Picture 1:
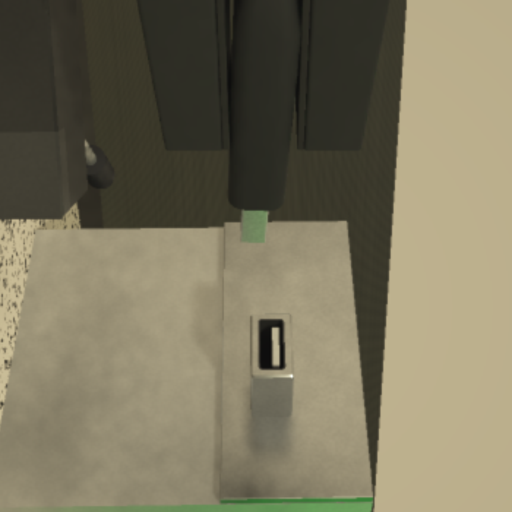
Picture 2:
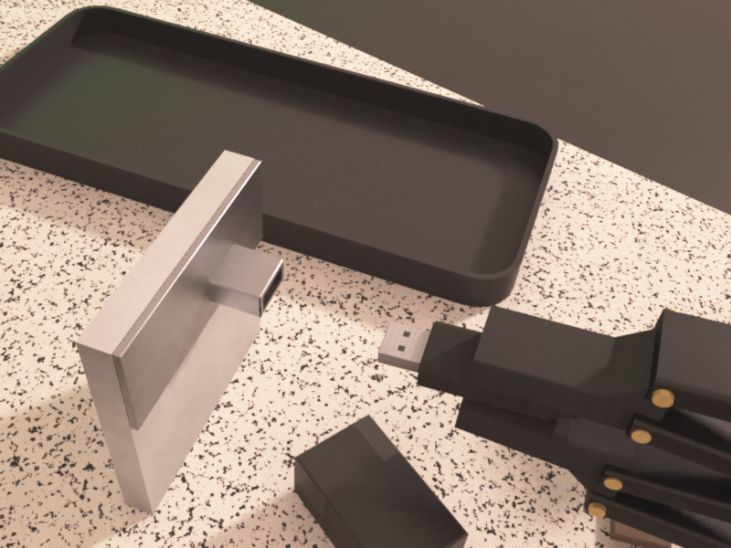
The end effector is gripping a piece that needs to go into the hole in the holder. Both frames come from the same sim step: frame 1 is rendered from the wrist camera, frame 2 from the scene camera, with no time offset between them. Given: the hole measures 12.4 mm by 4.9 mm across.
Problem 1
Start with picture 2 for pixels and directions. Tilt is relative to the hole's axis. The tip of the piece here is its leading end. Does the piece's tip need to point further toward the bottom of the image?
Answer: No
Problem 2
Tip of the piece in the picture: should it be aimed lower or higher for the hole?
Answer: higher
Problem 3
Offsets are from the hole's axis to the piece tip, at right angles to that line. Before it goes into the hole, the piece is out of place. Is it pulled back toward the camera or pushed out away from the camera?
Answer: Pushed out
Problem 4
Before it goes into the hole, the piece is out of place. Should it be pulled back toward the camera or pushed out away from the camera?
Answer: Pulled back
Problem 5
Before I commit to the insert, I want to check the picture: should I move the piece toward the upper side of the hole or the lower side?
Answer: Move it toward the upper side in the picture.
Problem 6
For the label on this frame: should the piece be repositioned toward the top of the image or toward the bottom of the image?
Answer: Top
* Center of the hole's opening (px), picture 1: [271, 344]
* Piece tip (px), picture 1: [253, 218]
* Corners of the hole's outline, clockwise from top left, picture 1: [259, 320], [282, 320], [284, 368], [260, 368]
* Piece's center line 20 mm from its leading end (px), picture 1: [258, 137]
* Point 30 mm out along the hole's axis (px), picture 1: [272, 248]
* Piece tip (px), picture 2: [383, 341]
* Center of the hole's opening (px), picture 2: [272, 288]
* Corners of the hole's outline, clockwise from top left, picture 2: [281, 267], [281, 279], [263, 309], [263, 297]
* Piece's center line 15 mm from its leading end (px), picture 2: [436, 354]
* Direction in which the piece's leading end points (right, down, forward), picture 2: [-0.95, -0.23, 0.19]
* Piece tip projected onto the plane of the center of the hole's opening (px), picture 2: [268, 304]
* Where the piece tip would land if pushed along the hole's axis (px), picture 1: [254, 331]
